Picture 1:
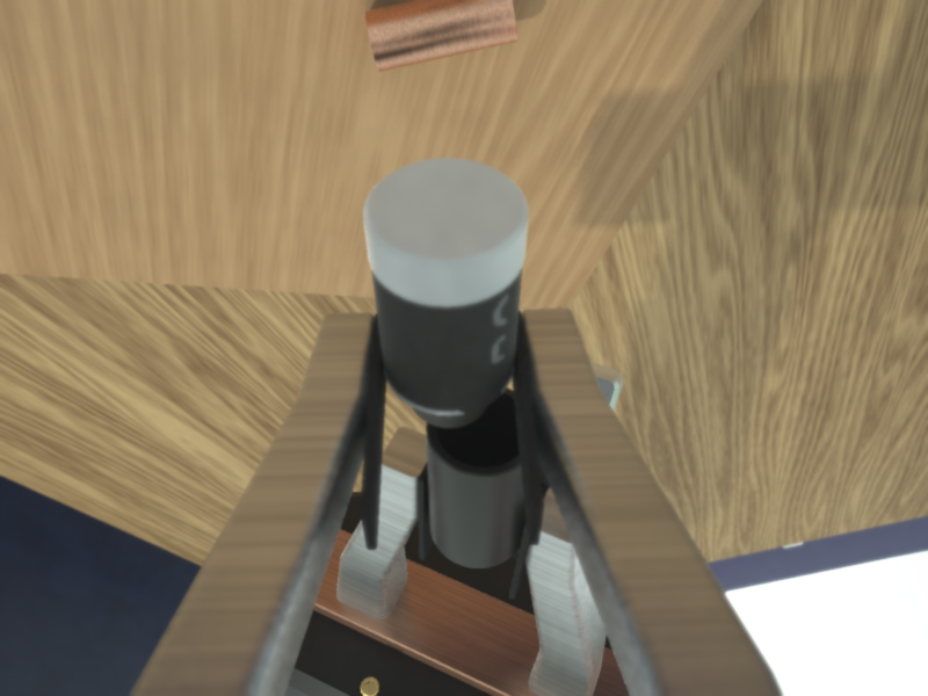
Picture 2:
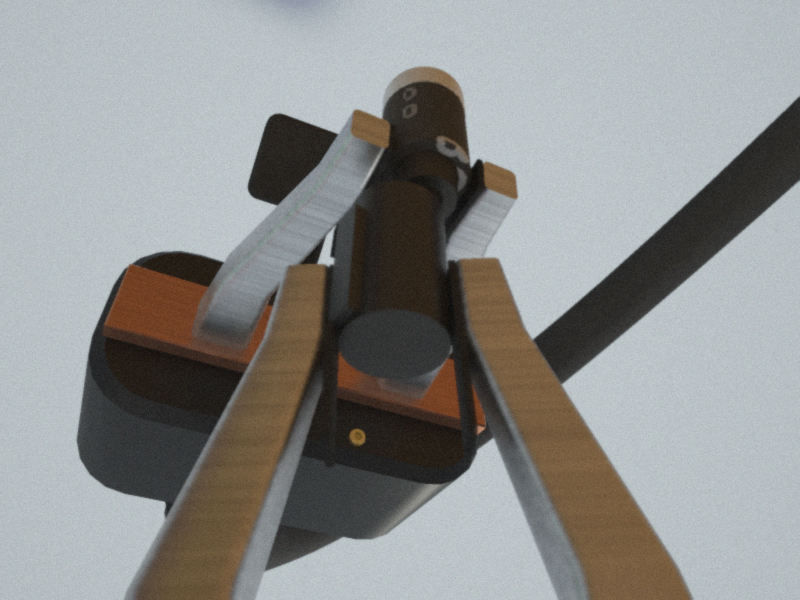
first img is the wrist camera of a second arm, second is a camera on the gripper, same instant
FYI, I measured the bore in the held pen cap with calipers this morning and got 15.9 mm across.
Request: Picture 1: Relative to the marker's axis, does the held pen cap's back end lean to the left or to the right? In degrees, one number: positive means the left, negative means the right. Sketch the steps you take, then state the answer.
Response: Leading end at (483, 426)
30 mm back along its center line: (478, 515)
If it were straight, that would be at (480, 512)
The difference has a component of 1.8 px to the left
At about 5.11 px/mm, that's 1.8 / 5.11 = 0.4 mm
Its back end leans asin(0.4 / 30) = 1° that way, so its leading end points to the right
Final answer: 1
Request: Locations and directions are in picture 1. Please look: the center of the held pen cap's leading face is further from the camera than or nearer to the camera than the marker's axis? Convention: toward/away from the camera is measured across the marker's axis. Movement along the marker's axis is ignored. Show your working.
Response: Leading end at (483, 426), marker at (450, 413)
Gap along the axis ≈ 0.4 mm
Pushed straight on, it lands at (483, 424)
Its miss has a component of 11.6 px nearer to the camera
Scale that way ≈ 4.98 px/mm
Offset = 11.6 / 4.98 = 2.3 mm
Final answer: nearer
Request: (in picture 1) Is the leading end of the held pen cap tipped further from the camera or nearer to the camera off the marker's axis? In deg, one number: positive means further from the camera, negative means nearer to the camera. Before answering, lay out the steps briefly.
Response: Leading end at (483, 426)
30 mm back along its center line: (478, 515)
If it were straight, that would be at (480, 512)
The difference has a component of 3.7 px nearer to the camera
At about 4.64 px/mm, that's 3.7 / 4.64 = 0.8 mm
Its back end leans asin(0.8 / 30) = 2° that way, so its leading end points further from the camera
Final answer: 2
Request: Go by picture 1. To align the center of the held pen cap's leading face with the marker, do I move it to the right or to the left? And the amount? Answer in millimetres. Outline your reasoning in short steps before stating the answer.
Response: Leading end at (483, 426), marker at (450, 413)
Gap along the axis ≈ 0.4 mm
Pushed straight on, it lands at (483, 424)
Its miss has a component of 33.3 px to the right
Scale that way ≈ 6.02 px/mm
Offset = 33.3 / 6.02 = 5.5 mm
Final answer: left, 5.5 mm
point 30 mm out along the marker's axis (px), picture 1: (452, 500)
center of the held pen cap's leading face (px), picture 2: (397, 217)
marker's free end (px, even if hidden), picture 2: (426, 216)
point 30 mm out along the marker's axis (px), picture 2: (430, 327)
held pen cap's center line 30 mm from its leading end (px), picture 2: (394, 333)
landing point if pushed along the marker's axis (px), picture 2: (397, 216)
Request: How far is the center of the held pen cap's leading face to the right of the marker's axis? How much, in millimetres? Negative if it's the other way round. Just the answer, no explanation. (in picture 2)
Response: -6.0
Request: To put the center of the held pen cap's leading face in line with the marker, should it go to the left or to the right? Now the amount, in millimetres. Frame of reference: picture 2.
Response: right, 6.0 mm
